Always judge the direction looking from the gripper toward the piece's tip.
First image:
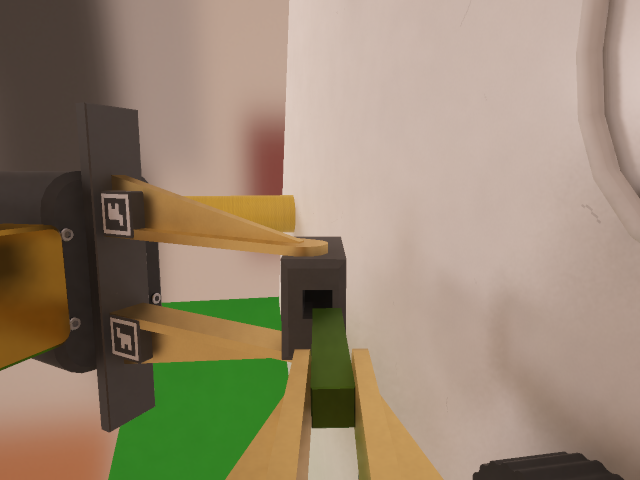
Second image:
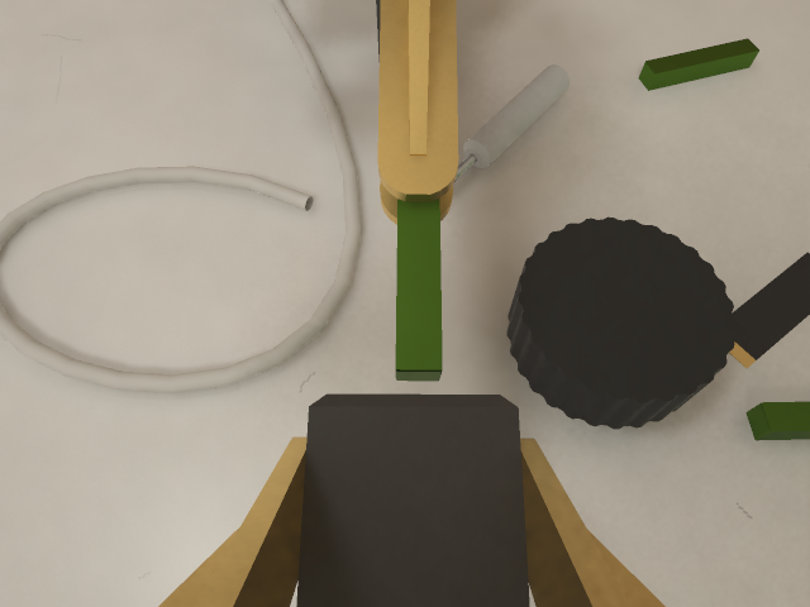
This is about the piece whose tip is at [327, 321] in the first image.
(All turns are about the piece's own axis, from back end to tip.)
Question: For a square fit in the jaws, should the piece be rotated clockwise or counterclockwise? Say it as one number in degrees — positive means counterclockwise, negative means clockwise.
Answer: 0

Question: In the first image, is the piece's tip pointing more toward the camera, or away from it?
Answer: away
